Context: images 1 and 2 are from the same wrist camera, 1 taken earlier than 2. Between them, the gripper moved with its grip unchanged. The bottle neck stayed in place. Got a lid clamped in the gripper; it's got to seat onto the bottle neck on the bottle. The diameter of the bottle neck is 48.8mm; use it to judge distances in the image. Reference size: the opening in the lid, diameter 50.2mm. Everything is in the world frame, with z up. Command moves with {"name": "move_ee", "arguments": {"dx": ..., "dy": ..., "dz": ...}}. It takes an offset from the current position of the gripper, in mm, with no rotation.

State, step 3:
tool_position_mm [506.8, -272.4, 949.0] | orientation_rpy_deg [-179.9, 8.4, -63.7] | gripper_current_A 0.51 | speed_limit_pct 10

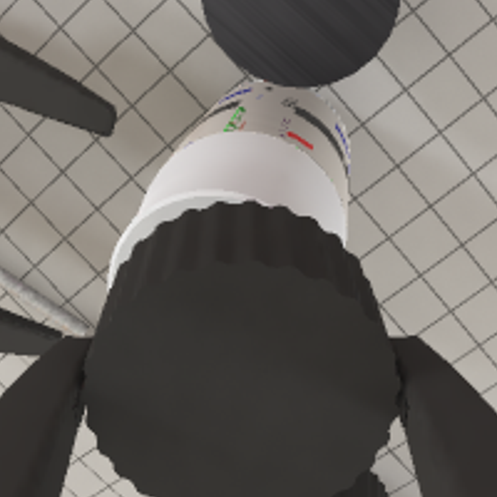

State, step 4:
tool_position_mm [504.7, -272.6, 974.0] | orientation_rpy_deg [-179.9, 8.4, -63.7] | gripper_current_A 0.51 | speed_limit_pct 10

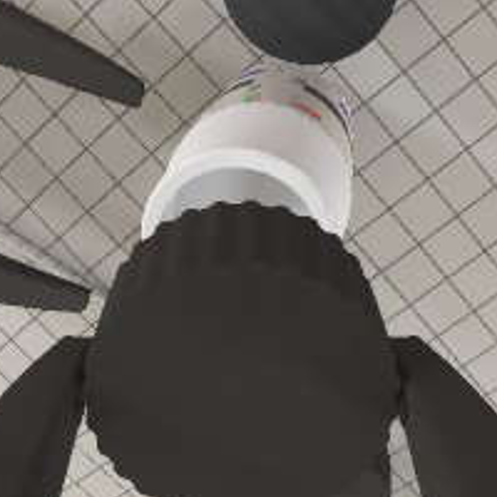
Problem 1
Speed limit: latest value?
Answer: 10%
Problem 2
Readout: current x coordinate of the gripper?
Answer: 504.7
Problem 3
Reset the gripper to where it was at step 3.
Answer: {"name": "move_ee", "arguments": {"dx": 2.1, "dy": 0.2, "dz": -25.0}}
